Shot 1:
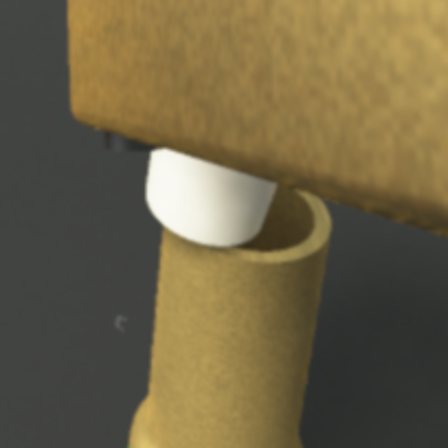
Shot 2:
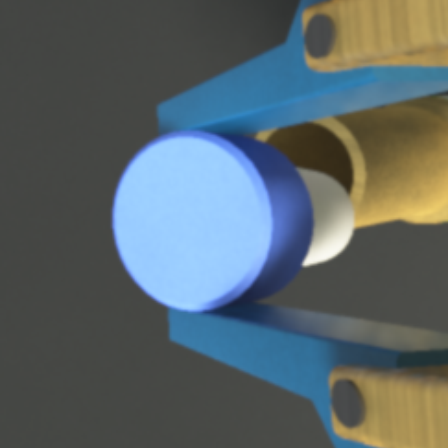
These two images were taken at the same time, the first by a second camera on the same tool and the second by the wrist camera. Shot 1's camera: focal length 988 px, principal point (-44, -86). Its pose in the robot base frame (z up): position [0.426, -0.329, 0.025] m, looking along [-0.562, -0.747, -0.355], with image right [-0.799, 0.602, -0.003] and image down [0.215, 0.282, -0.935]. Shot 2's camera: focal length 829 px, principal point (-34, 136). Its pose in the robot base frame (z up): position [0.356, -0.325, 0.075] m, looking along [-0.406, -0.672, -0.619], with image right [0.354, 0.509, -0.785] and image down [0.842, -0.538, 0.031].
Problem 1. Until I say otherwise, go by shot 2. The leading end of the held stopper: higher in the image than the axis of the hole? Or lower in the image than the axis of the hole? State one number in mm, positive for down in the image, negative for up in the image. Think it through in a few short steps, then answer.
Tip at (307, 216), hole at (302, 172)
Gap along the axis ≈ 3.2 mm
Pushed straight in, it lands at (317, 214)
Its miss has a component of 43.5 px down in the image
Scale that way ≈ 5.64 px/mm
Offset = 43.5 / 5.64 = 7.7 mm
Answer: 7.7

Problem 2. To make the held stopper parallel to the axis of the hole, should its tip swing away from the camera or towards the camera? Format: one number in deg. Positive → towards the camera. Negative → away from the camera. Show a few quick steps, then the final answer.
Tip at (307, 216)
30 mm back along its center line: (219, 218)
If it were straight, that would be at (203, 234)
The difference has a component of 17.7 px towards the camera
At about 5.52 px/mm, that's 17.7 / 5.52 = 3.2 mm
Its tail end leans asin(3.2 / 30) = 6° that way, so its tip points away from the camera
Answer: 6

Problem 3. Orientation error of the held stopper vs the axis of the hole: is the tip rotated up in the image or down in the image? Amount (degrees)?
Down, 4°

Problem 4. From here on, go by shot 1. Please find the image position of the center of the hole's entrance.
(246, 208)

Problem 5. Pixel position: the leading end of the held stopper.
(204, 203)

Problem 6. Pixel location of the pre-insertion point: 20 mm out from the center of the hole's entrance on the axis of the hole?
(261, 86)

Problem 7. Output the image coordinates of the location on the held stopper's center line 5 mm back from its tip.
(211, 175)

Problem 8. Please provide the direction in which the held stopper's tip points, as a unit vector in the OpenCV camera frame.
[-0.09, 0.90, 0.43]

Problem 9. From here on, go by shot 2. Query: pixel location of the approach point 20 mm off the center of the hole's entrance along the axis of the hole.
(238, 179)

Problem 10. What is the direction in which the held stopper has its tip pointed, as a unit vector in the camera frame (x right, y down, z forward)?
[0.72, 0.05, 0.69]

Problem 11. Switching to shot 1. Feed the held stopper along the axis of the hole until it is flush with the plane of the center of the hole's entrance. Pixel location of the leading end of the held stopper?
(202, 222)
